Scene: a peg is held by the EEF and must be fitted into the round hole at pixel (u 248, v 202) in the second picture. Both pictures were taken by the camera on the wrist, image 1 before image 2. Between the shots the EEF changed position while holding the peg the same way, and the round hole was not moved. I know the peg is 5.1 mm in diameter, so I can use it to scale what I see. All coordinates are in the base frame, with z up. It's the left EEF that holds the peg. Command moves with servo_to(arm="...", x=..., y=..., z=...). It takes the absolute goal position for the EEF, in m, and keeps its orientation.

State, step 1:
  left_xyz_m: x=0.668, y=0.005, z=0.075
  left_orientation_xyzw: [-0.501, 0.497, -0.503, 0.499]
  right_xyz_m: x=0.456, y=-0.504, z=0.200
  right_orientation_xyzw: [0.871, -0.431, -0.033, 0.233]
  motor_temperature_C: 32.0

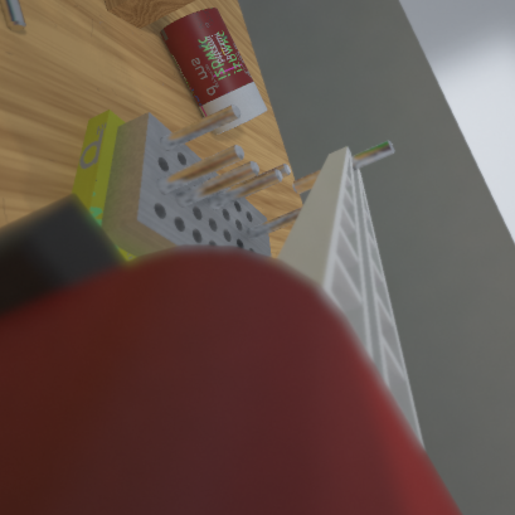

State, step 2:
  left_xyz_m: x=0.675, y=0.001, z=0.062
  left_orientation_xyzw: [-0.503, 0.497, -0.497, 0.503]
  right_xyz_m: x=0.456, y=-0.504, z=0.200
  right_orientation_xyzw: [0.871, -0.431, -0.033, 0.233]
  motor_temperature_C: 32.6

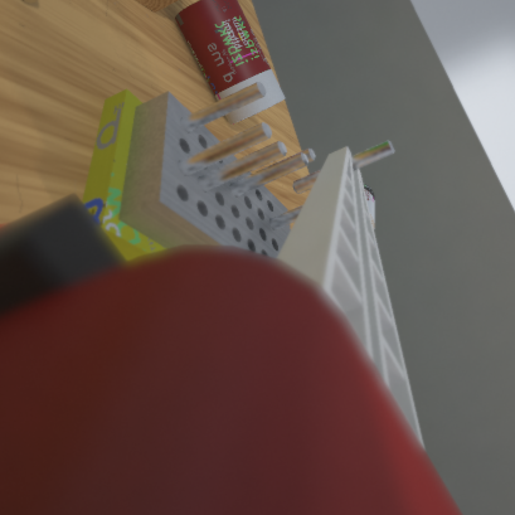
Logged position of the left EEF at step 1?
x=0.668, y=0.005, z=0.075
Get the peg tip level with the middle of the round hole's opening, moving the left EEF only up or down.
servo_to(arm="left", x=0.675, y=0.001, z=0.042)
